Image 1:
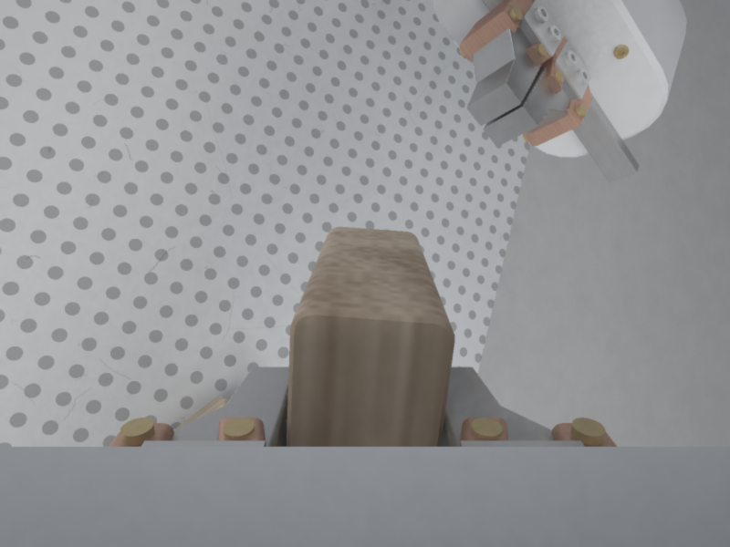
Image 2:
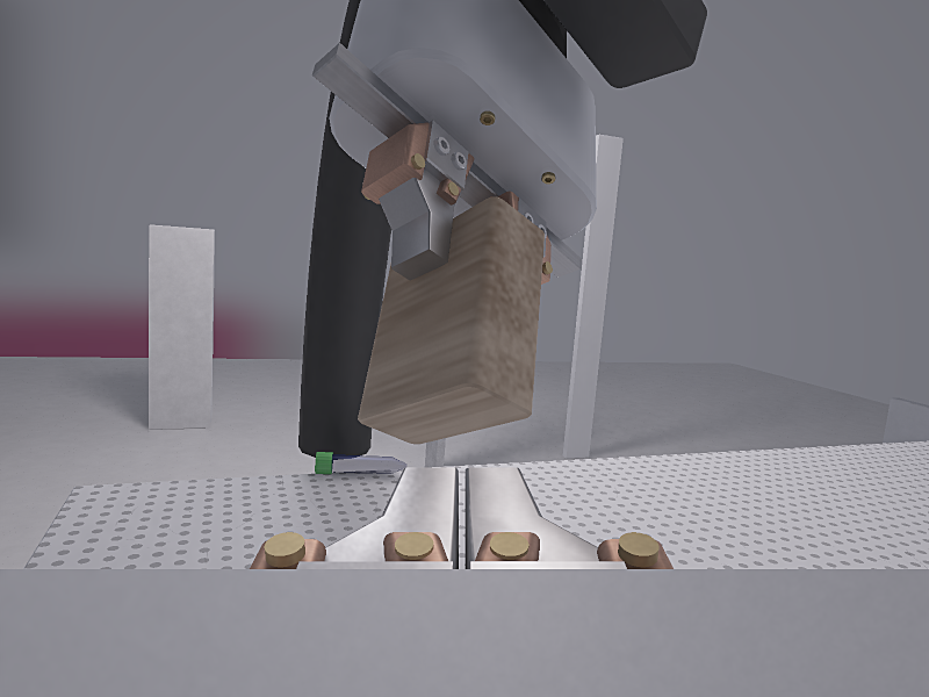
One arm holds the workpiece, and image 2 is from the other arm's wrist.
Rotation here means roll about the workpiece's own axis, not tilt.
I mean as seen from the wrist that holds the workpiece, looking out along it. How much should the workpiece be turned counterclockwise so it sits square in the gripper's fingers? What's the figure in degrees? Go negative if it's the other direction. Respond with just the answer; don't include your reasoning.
+4
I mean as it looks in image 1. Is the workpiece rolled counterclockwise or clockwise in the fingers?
clockwise
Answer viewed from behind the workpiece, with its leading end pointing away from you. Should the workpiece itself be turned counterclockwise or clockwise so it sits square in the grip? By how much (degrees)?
4 degrees counterclockwise
